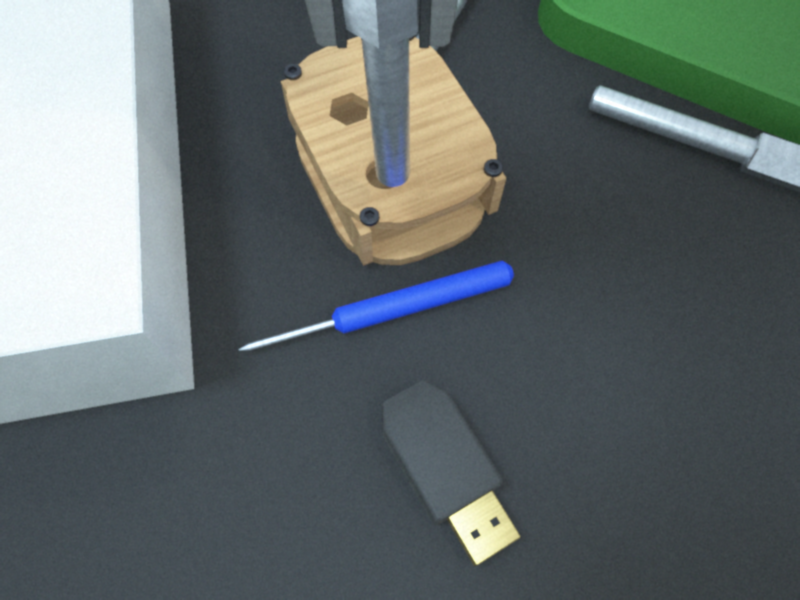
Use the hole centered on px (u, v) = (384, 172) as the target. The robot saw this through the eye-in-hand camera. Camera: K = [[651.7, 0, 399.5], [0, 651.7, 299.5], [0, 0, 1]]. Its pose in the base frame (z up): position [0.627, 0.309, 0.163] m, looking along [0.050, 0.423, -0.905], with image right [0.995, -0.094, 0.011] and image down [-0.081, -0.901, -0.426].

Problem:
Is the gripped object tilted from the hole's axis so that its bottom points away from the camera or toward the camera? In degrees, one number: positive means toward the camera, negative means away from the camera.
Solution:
-7

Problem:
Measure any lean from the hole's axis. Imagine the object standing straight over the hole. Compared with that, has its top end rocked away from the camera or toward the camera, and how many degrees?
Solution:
Toward the camera, 7 degrees.

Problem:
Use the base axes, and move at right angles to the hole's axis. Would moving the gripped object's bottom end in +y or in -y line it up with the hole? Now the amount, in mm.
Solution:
+y, 13.4 mm

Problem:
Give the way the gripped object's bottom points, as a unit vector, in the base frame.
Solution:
[0.04, 0.13, -0.99]
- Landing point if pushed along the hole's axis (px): [393, 215]
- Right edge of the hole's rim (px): [404, 172]

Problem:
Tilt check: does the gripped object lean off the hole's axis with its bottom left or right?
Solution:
Right

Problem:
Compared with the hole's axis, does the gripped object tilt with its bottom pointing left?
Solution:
No
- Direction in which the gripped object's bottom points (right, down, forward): [0.02, 0.30, 0.95]
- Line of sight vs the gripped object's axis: 29 degrees
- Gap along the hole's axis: 17.8 mm

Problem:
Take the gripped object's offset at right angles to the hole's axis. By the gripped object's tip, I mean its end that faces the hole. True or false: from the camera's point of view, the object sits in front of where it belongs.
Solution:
True

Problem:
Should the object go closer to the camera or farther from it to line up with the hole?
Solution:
Farther
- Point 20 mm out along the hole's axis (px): [383, 120]
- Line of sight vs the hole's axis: 36 degrees
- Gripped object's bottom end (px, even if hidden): [393, 173]
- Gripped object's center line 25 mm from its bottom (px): [389, 109]
